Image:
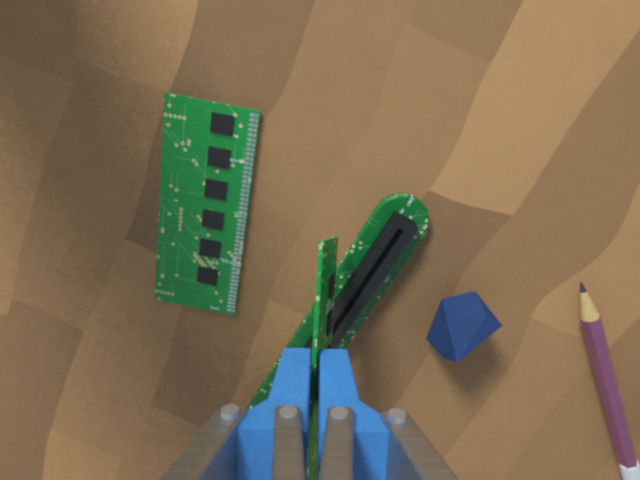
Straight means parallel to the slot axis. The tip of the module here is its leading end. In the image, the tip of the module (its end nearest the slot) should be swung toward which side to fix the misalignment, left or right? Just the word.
left

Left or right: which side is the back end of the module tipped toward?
Left

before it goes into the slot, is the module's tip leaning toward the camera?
no

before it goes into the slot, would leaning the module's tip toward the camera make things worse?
no

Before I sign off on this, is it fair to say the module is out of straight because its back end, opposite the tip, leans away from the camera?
No

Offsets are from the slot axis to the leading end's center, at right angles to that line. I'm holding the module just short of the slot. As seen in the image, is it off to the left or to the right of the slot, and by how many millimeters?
To the left, 4.2 mm

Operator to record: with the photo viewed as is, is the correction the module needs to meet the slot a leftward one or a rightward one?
Rightward

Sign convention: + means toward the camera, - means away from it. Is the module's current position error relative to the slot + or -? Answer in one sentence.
The error is -.

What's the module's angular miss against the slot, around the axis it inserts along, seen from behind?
28 degrees counterclockwise

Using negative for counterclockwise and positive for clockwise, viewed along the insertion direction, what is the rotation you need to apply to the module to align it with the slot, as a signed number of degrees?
+28°

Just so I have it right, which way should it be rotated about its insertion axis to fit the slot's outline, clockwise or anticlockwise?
Clockwise
